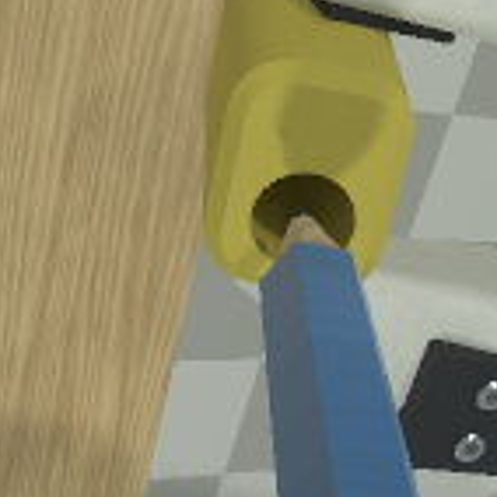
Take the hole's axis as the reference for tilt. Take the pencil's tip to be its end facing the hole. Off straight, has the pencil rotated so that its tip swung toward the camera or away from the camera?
Away from the camera
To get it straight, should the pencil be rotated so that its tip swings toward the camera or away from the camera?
Toward the camera
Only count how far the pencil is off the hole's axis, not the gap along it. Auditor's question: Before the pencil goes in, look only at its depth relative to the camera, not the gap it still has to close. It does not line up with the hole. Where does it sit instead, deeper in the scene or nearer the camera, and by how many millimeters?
Nearer the camera, 1.8 mm
